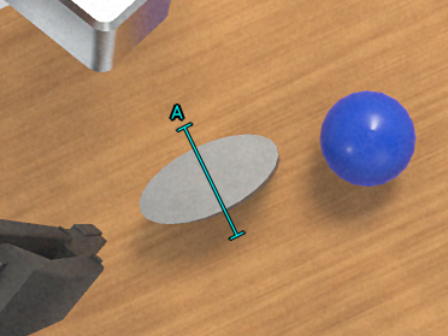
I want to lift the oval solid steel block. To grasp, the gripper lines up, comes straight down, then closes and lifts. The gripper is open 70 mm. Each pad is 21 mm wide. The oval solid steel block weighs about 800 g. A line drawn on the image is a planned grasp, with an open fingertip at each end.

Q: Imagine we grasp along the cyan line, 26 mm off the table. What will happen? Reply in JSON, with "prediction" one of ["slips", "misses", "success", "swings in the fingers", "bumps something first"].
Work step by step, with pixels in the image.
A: Open fingertips: [184, 127] and [237, 235]
Way in: clear.
The fingers overlap it by 14 mm from their tips.
Width at the pads: 38 mm
Once gripped, the pads press on it head-on.
Weight: about 800 g
Center of mass: [212, 180], 1 mm horizontally from the middle of where it's gripped
The pads can hold that.
Answer: {"prediction": "success"}
